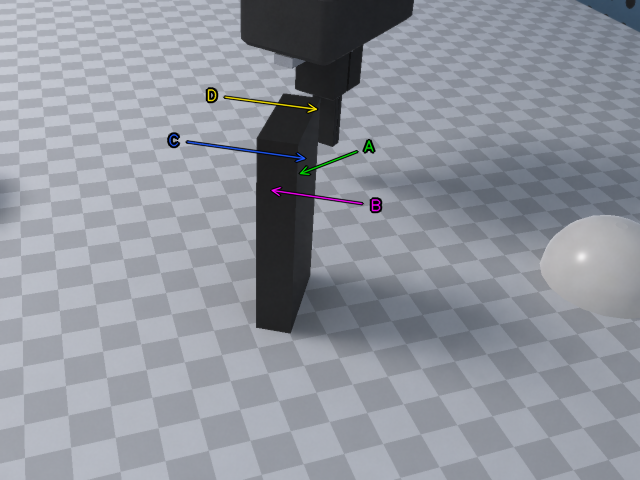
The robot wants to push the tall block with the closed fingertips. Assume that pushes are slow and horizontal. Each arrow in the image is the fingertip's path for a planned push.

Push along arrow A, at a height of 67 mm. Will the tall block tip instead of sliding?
Yes
